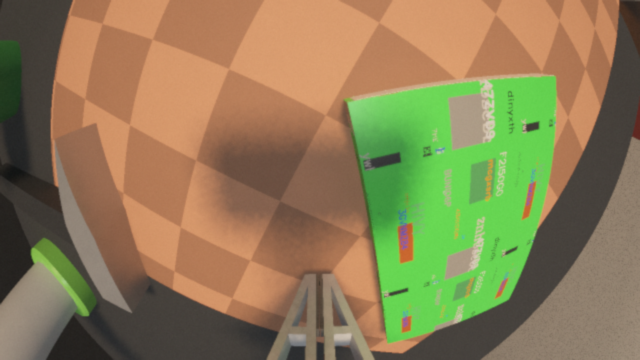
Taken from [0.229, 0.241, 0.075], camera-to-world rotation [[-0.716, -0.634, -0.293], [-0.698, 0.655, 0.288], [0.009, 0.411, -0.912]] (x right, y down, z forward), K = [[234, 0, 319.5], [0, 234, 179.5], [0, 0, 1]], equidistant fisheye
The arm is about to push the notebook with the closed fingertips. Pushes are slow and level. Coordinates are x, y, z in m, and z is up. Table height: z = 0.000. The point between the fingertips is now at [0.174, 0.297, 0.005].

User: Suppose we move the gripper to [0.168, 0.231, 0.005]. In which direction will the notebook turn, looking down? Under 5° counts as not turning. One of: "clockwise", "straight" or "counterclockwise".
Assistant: clockwise

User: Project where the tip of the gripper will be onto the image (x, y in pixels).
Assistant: [452, 189]

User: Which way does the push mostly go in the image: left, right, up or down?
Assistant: right

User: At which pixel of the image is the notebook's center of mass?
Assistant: [468, 240]

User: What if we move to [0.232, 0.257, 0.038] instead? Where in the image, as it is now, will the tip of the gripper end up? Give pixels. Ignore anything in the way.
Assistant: [239, 137]

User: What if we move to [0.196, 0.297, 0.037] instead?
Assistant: [266, 320]
